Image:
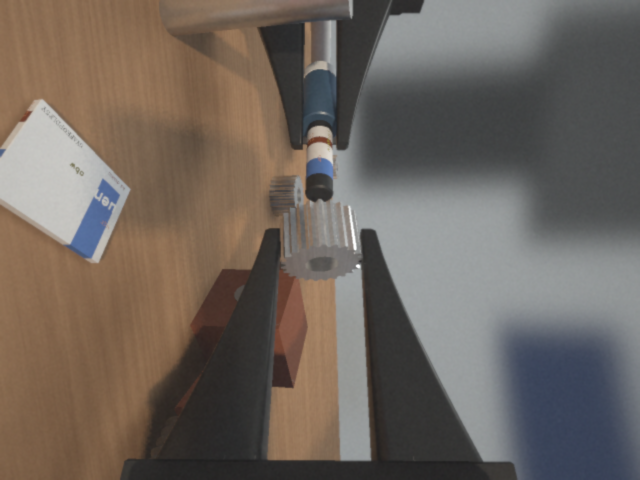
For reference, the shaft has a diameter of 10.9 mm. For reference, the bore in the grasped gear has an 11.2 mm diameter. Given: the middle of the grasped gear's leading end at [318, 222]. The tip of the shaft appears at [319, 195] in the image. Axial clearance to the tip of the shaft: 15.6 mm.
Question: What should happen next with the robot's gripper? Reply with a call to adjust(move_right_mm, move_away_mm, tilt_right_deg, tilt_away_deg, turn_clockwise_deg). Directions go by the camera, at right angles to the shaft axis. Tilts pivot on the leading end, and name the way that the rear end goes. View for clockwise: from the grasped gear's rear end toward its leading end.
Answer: adjust(0.2, 4.5, -5, -2, 0)
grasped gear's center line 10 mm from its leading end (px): [320, 246]
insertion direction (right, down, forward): [0.01, -0.85, 0.53]
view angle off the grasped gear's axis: 57.6 degrees
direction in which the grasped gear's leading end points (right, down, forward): [-0.08, -0.87, 0.49]
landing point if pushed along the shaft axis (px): [318, 187]
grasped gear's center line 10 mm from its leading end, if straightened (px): [318, 246]
